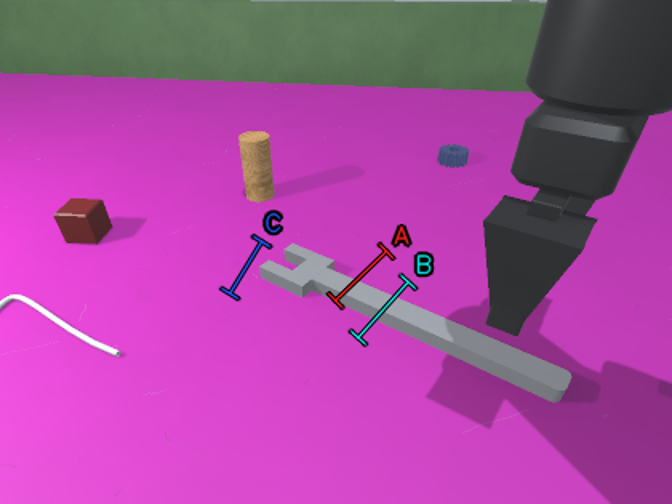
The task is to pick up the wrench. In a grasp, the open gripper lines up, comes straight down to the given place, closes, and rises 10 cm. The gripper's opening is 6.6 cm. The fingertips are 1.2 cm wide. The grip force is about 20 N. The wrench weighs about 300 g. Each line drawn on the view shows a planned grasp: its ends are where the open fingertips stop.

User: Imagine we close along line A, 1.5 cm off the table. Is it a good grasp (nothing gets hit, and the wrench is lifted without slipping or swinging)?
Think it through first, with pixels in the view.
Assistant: Open fingertips: (335, 300) and (386, 251)
Way in: clear.
Between the pads: nothing. They close 0.5 cm short of it.
Answer: No.
